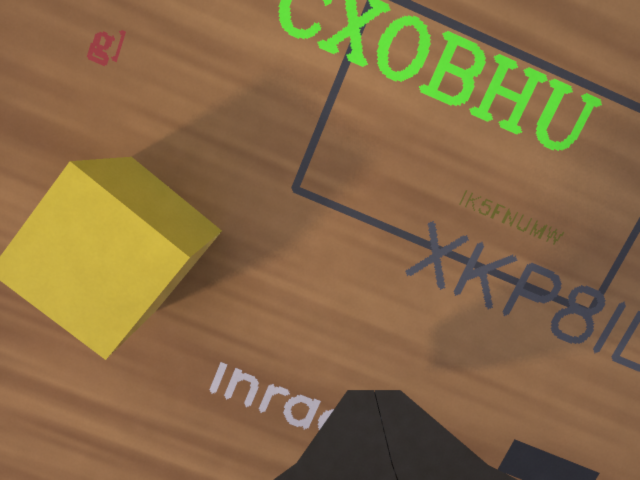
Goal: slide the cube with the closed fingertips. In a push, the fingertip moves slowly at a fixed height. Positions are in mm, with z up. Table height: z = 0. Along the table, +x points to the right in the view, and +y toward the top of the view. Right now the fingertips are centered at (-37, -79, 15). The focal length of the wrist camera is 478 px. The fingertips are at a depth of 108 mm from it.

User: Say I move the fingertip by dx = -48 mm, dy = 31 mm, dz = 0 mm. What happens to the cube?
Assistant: It slides along with almost no turn.
